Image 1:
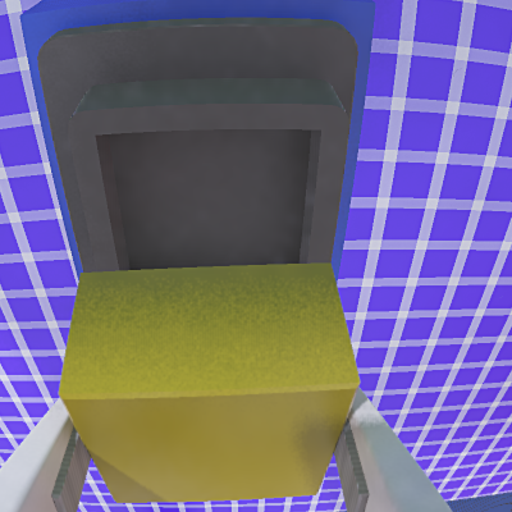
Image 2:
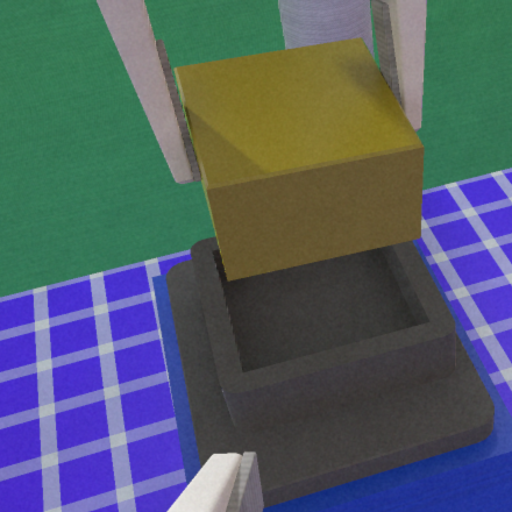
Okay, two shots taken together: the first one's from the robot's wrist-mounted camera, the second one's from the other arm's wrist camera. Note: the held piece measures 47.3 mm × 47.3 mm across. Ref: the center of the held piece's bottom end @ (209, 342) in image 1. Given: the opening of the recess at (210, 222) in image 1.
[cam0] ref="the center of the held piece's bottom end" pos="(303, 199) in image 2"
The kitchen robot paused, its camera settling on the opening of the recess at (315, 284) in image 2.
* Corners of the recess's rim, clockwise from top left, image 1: (95, 135), (321, 130), (303, 294), (124, 297)
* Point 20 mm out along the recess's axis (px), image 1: (209, 271)
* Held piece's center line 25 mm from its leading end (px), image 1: (212, 444)
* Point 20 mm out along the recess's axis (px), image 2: (306, 231)
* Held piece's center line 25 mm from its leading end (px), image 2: (293, 115)
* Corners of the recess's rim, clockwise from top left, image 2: (211, 250), (375, 211), (430, 321), (243, 372)
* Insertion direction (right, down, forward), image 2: [0.04, 0.67, 0.74]
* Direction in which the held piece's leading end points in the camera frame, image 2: [-0.01, 0.63, 0.78]
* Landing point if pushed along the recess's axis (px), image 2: (320, 299)
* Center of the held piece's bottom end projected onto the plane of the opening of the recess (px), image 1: (211, 242)
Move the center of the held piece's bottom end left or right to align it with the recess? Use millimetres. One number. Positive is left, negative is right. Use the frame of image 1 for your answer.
0
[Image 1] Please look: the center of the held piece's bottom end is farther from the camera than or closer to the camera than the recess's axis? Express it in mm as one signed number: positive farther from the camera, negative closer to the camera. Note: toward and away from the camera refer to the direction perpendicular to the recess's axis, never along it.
7
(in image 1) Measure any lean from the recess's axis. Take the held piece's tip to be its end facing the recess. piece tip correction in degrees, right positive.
2.2
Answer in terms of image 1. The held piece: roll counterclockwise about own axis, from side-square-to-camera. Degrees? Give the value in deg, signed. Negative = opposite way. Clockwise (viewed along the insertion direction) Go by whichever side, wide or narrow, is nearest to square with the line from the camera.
0.8
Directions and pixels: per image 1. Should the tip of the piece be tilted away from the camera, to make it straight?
Yes
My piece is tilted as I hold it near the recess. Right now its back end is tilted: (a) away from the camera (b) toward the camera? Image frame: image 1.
a
